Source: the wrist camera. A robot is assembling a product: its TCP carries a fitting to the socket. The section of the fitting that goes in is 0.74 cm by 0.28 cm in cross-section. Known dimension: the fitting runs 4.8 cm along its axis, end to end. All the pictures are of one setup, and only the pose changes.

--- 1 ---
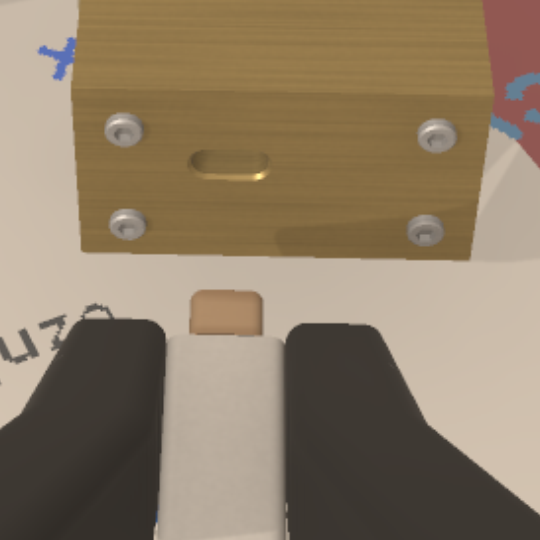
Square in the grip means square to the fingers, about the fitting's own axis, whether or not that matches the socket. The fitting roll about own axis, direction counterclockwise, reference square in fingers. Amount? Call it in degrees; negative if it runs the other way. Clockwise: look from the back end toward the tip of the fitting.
0

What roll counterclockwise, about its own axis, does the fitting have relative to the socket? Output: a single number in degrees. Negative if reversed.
0
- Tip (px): (226, 298)
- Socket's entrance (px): (229, 164)

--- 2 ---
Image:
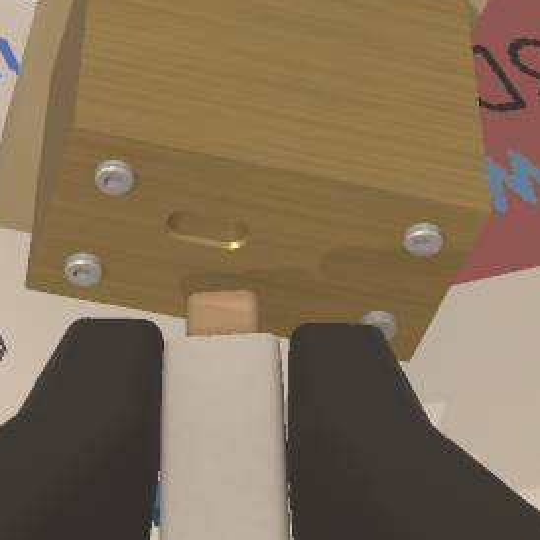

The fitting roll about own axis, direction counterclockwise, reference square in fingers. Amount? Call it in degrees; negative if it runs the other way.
5

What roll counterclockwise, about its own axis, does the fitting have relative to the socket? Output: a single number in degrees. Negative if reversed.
19
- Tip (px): (222, 299)
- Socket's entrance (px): (207, 230)

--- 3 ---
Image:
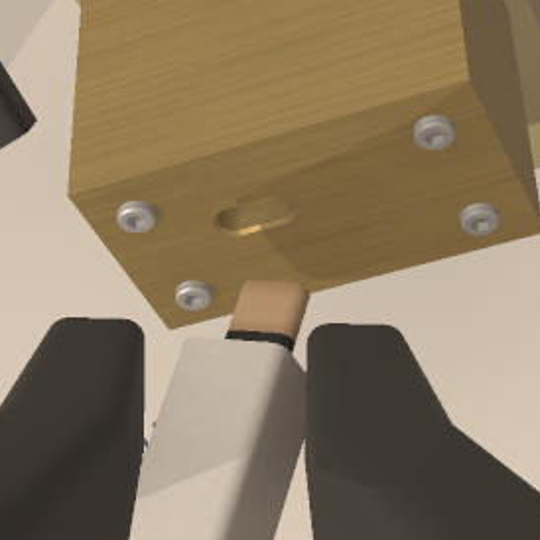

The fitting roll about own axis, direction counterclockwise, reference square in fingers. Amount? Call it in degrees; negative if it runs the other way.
25

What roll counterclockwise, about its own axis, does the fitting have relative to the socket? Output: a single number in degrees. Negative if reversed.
0
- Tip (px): (277, 288)
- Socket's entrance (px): (254, 216)

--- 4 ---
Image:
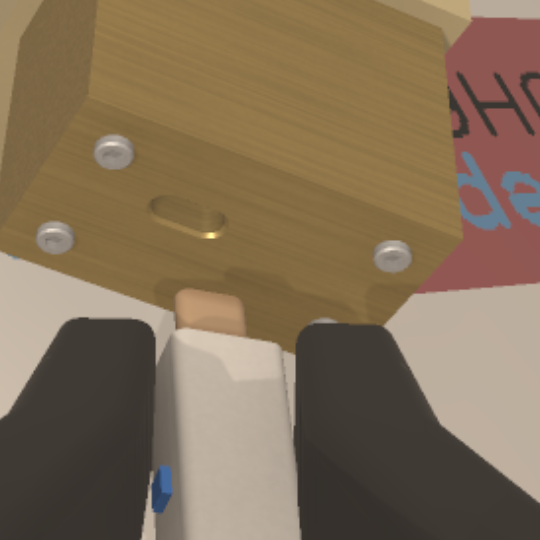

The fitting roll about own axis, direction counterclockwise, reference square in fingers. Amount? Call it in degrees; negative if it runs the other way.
-18

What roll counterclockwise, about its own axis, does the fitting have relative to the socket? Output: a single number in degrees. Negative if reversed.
9
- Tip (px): (208, 300)
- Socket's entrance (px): (187, 217)

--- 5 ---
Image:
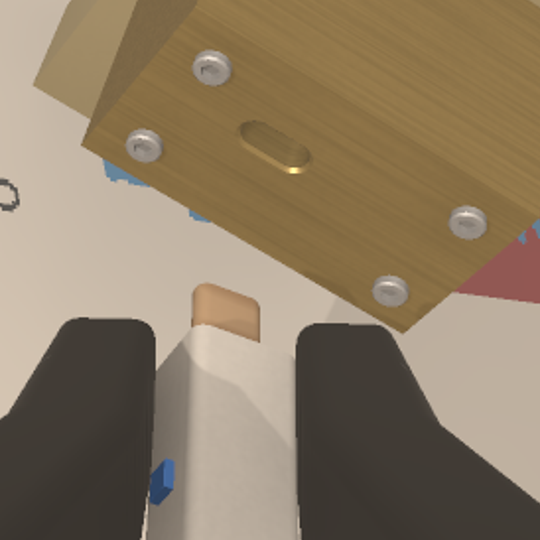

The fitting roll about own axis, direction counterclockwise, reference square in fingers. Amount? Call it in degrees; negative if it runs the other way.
-28

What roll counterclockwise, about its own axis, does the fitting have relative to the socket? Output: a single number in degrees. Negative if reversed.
3
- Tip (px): (226, 298)
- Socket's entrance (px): (274, 147)
